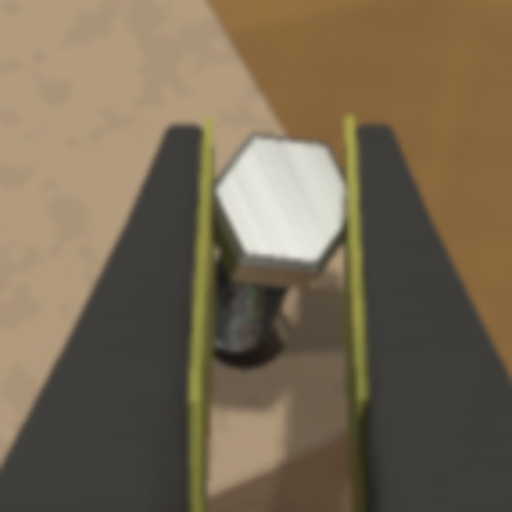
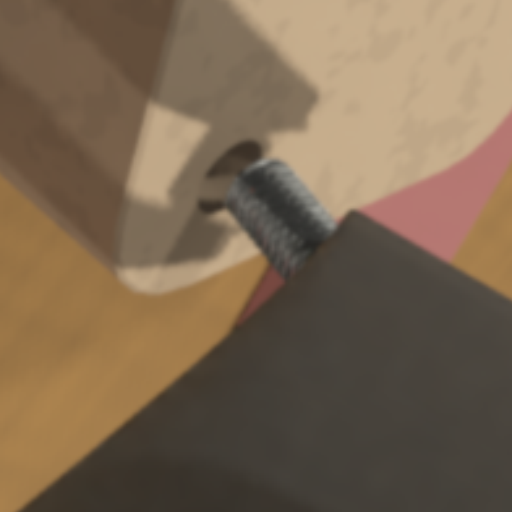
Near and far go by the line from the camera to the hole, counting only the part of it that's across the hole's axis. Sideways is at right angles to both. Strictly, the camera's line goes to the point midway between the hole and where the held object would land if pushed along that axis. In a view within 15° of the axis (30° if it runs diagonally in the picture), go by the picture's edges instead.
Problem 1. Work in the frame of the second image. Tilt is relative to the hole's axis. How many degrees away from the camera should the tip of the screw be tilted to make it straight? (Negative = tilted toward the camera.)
-10°
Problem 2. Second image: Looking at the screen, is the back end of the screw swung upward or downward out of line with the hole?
downward
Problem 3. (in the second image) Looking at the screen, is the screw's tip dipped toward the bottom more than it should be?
No
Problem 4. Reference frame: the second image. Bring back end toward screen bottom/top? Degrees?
Toward screen top, 9°
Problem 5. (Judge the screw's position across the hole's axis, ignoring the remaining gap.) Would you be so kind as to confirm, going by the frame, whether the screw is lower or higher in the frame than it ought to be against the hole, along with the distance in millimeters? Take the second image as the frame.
Higher, 1 mm
